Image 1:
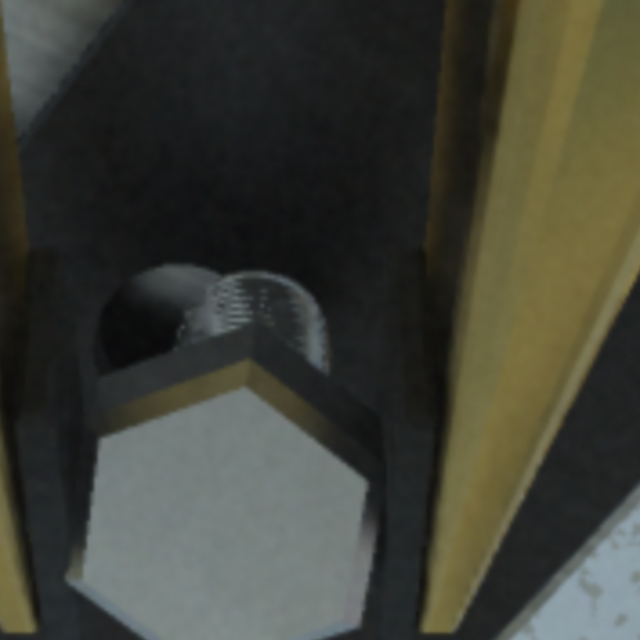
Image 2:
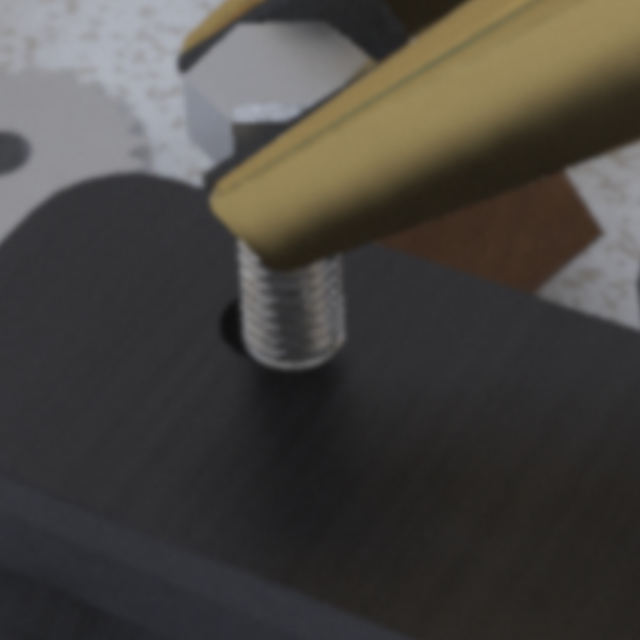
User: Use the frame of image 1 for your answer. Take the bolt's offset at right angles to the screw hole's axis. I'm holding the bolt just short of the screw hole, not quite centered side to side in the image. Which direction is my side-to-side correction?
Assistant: Leftward.
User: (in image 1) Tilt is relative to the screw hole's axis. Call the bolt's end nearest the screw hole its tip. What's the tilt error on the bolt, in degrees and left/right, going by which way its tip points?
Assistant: 3.0° right
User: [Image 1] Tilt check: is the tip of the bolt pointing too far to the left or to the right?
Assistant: right
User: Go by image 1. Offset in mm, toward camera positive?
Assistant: 1 mm
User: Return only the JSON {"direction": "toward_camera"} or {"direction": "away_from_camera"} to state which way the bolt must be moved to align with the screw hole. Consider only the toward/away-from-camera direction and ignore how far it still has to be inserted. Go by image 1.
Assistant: {"direction": "away_from_camera"}
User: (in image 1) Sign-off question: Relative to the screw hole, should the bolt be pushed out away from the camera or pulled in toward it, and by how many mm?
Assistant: Out away from the camera, 1 mm
